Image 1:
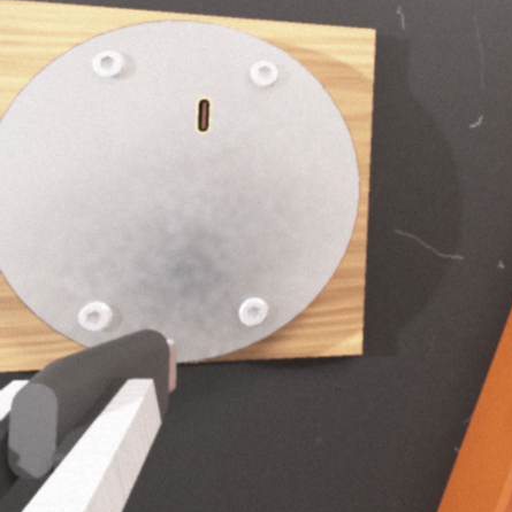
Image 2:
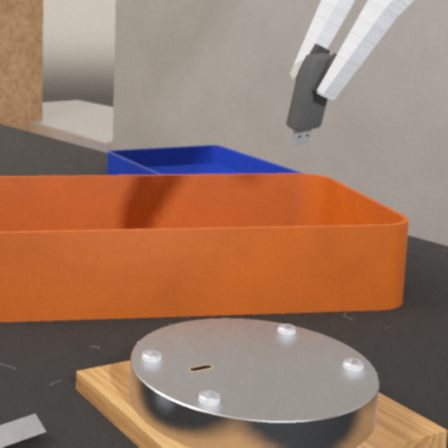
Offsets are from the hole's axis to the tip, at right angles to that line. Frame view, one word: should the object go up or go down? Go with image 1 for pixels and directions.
up
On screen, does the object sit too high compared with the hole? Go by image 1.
No
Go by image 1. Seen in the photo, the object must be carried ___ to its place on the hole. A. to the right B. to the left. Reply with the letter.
B
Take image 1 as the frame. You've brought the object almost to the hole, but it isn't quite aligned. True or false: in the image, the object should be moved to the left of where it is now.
True
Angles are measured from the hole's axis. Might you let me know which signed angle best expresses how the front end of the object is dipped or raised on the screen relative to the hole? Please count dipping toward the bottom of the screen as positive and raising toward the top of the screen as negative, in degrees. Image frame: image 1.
+4°
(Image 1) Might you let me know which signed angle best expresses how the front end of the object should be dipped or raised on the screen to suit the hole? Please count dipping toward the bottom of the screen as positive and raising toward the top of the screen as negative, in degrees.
-4°
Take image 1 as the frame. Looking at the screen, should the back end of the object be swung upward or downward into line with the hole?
downward
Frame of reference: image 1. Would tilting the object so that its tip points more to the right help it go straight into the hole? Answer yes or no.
no
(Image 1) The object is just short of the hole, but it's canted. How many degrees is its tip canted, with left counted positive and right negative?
-17°
